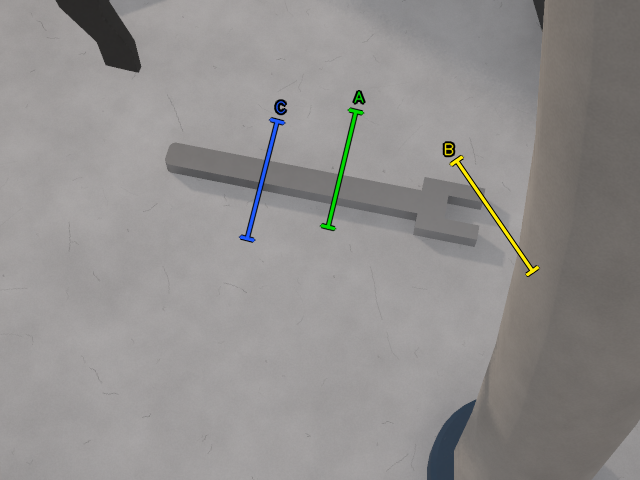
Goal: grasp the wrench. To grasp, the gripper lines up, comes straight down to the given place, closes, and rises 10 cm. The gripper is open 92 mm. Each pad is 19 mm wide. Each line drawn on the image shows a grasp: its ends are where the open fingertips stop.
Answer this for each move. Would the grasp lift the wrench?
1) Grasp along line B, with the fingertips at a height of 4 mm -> No
